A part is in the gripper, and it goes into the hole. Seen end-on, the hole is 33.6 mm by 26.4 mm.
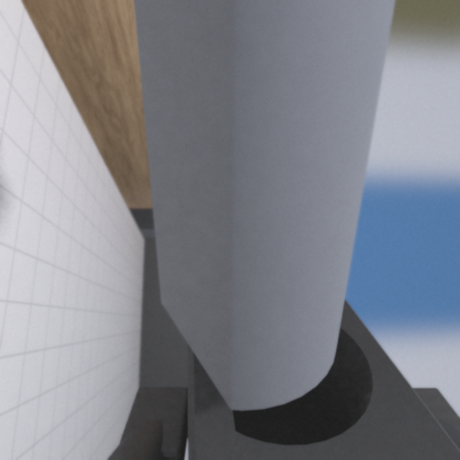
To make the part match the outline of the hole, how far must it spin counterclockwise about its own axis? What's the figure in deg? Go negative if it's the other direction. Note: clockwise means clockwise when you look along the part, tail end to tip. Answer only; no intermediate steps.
-23

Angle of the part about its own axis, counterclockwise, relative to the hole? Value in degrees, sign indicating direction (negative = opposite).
23

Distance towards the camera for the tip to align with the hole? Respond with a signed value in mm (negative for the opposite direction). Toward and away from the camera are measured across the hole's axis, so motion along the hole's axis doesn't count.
-1.2

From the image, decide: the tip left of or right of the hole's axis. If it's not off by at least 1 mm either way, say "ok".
Left

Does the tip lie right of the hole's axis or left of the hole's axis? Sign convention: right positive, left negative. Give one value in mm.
-7.2
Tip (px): (238, 326)
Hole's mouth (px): (276, 356)
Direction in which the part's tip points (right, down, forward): [0.00, 0.92, 0.39]
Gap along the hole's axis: 7.3 mm
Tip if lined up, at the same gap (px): (279, 325)
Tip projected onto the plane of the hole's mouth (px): (237, 357)
